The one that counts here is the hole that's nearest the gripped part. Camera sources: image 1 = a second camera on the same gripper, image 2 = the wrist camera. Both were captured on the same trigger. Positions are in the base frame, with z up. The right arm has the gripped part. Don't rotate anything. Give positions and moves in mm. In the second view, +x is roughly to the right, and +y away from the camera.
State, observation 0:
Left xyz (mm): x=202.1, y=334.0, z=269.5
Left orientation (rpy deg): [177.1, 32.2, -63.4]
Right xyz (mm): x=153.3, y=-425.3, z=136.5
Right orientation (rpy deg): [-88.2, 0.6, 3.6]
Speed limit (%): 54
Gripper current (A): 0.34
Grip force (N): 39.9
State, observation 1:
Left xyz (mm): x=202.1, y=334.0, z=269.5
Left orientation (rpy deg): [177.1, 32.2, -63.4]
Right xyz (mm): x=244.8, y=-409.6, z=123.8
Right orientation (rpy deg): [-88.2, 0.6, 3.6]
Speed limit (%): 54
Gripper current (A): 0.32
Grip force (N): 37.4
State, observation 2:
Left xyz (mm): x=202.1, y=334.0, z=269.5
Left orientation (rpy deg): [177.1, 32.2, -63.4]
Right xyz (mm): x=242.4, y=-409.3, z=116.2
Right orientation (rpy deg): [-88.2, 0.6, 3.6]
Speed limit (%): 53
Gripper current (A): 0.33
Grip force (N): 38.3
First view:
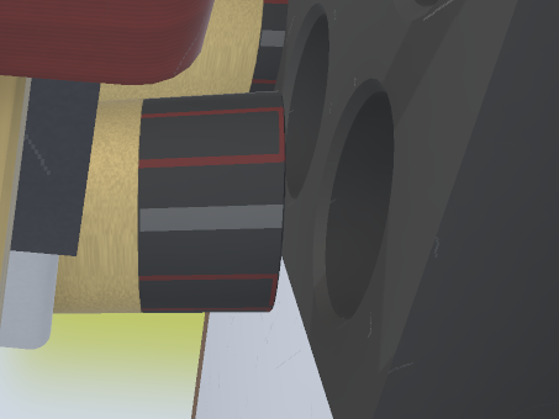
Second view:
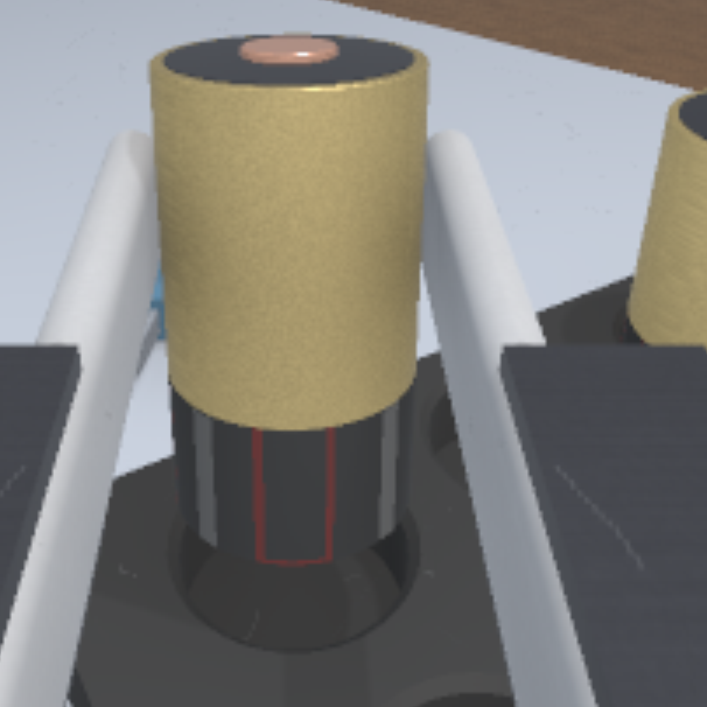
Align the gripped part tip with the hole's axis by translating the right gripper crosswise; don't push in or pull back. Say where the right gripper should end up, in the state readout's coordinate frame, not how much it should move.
x=242.4, y=-409.4, z=116.2
